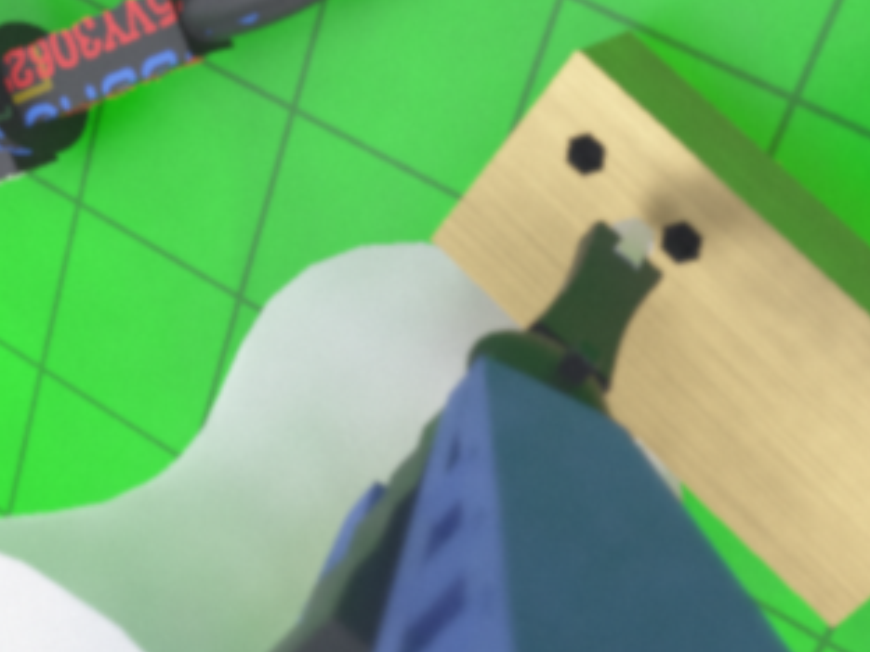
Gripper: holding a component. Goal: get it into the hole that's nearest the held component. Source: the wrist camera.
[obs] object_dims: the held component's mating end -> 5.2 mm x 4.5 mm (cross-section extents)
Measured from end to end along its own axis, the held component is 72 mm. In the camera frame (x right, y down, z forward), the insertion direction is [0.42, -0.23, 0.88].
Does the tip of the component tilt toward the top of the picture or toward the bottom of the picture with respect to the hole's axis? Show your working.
Tip at (633, 237)
30 mm back along its center line: (557, 374)
If it were straight, that would be at (515, 331)
The difference has a component of 37.5 px toward the bottom of the picture
At about 10.62 px/mm, that's 37.5 / 10.62 = 3.5 mm
Its tail end leans asin(3.5 / 30) = 7° that way, so its tip points toward the top of the picture
Final answer: up
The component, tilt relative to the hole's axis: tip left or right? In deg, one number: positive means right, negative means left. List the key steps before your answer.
Tip at (633, 237)
30 mm back along its center line: (557, 374)
If it were straight, that would be at (515, 331)
The difference has a component of 40.8 px right
At about 10.56 px/mm, that's 40.8 / 10.56 = 3.9 mm
Its tail end leans asin(3.9 / 30) = 7° that way, so its tip points left
Final answer: -7
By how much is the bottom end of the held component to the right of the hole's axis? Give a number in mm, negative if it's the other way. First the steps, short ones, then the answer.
Tip at (633, 237), hole at (681, 242)
Gap along the axis ≈ 4.5 mm
Pushed straight in, it lands at (647, 226)
Its miss has a component of 34.9 px left
Scale that way ≈ 8.73 px/mm
Offset = 34.9 / 8.73 = 4.0 mm
Final answer: -4.0
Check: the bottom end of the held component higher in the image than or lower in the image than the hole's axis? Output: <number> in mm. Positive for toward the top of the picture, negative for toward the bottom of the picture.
+1.4
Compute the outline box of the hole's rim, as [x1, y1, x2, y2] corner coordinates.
[659, 220, 703, 265]
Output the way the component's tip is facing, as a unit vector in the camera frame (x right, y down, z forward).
[0.29, -0.36, 0.89]
